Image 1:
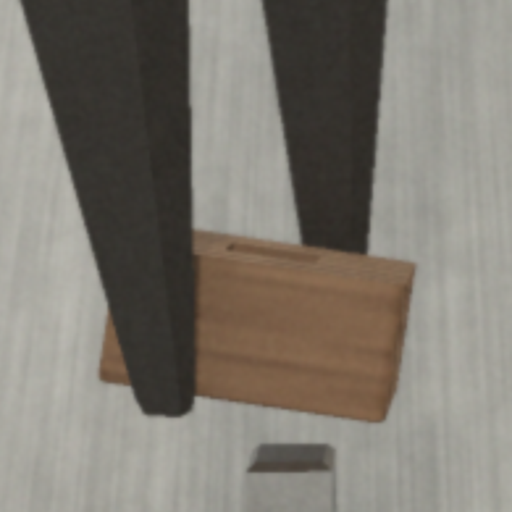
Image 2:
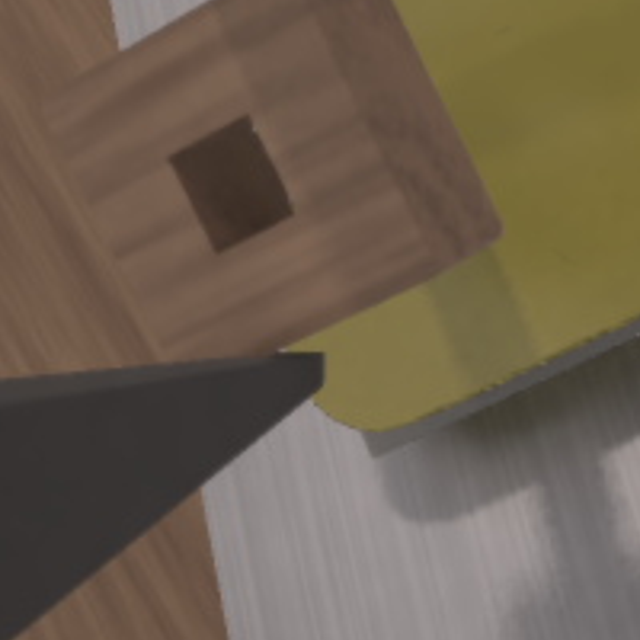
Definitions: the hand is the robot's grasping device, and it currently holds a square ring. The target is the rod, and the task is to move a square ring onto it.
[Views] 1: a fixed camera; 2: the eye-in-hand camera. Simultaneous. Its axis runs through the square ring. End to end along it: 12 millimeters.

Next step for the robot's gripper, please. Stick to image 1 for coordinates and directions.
Swing the square ring's back end 10° left and 6° towards the camera, pivoting on its leading end. Move the square ring 0.0034 m right and 0.0023 m towards the camera. Then push it straight on.

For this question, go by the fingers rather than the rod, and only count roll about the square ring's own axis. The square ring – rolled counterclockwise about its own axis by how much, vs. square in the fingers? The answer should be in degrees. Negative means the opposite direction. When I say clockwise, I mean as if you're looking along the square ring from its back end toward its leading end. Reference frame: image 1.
23

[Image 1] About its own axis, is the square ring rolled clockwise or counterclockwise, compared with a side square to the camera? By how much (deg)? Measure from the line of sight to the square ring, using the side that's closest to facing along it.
clockwise, 4°
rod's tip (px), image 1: [291, 452]
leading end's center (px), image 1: [253, 385]
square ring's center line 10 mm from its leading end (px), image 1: [269, 278]
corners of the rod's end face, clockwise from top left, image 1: [260, 444], [326, 443], [323, 461], [255, 461]
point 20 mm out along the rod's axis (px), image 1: [287, 238]
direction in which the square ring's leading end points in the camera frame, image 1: [-0.15, 0.99, 0.01]
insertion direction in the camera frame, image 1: [0.00, 0.99, 0.13]
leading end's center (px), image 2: [313, 153]
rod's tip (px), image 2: [298, 148]
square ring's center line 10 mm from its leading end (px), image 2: [248, 178]
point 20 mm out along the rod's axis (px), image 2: [183, 152]
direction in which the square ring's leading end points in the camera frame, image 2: [0.36, -0.24, 0.90]
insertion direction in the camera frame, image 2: [0.28, -0.07, 0.96]
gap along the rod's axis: 0.0058 m
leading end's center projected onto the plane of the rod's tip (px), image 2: [343, 151]
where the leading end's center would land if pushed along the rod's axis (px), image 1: [254, 447]

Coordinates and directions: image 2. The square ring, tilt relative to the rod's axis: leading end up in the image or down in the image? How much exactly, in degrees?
up, 10°

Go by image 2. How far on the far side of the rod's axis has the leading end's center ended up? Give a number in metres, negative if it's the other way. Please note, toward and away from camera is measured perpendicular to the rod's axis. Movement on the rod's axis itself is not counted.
-0.0041

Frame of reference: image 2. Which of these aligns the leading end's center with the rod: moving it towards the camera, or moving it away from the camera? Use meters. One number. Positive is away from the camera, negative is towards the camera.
0.0041
